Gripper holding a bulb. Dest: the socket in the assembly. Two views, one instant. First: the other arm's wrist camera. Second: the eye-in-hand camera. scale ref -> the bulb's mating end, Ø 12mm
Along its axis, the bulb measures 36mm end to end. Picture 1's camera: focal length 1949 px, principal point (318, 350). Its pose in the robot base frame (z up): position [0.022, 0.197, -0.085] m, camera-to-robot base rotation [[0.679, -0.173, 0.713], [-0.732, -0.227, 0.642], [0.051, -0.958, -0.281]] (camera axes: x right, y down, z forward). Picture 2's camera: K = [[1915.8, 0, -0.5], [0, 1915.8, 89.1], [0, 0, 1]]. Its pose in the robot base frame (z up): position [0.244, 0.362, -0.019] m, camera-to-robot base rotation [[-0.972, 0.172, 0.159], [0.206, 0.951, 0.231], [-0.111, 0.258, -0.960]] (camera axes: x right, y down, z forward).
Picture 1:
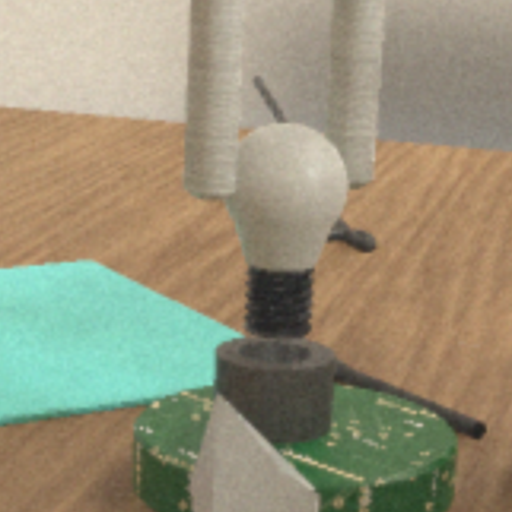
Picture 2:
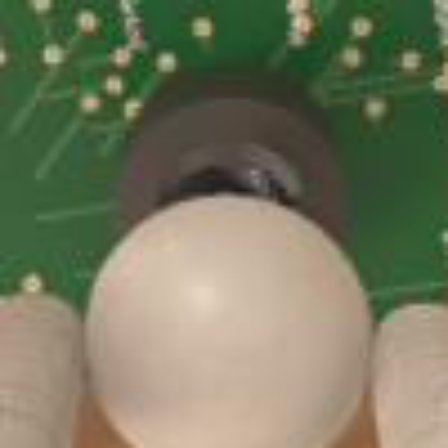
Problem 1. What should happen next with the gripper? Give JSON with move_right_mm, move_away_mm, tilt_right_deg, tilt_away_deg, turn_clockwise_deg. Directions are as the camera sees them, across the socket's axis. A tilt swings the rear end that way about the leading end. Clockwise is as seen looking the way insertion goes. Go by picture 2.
{"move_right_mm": 0.2, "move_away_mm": 0.0, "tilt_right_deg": 0, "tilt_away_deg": 0, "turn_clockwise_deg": 0}
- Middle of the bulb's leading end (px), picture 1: (277, 330)
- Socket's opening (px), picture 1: (275, 352)
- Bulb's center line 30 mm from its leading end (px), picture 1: (286, 156)
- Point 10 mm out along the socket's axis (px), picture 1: (277, 295)
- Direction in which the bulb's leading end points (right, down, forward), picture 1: [-0.06, 0.96, 0.27]
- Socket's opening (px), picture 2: (231, 211)
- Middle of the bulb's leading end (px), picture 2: (229, 225)
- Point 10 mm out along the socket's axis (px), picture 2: (232, 250)
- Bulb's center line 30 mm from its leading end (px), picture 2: (227, 365)
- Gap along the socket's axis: 3.9 mm
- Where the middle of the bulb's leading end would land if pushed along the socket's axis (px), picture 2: (228, 211)
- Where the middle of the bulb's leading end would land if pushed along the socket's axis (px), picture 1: (276, 352)
